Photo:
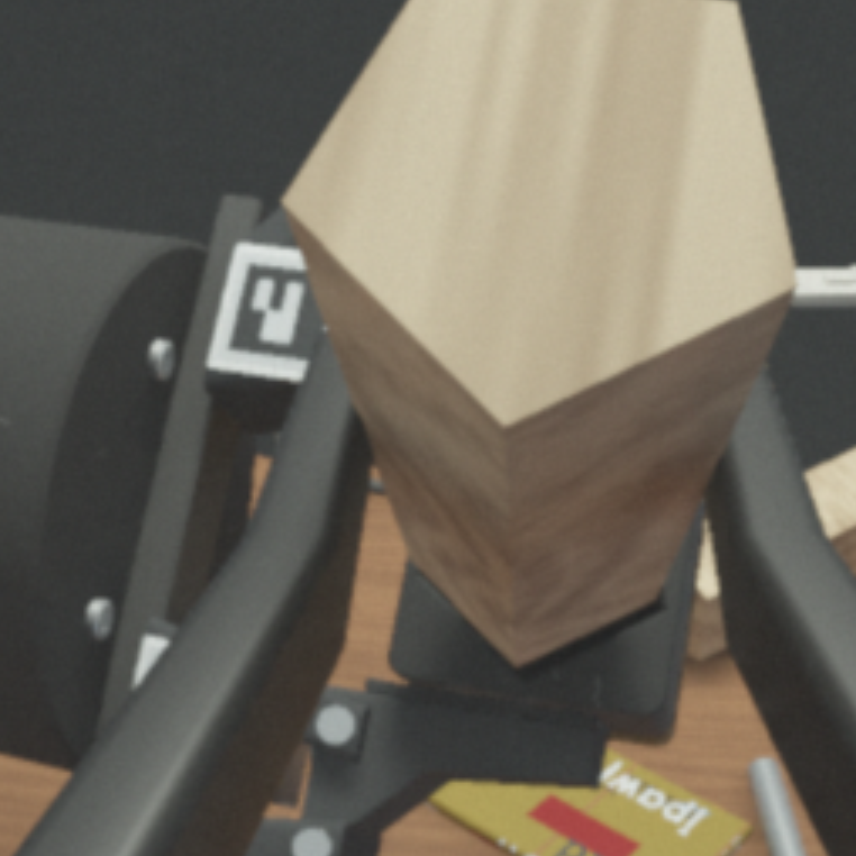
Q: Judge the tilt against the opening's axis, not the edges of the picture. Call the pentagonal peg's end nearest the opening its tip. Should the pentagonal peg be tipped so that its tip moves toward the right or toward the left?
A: Its tip should move toward the right.
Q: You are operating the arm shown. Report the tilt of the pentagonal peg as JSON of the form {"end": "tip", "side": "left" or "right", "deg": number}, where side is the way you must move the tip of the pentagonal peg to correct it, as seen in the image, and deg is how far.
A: {"end": "tip", "side": "right", "deg": 6}
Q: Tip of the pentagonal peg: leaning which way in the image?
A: Left
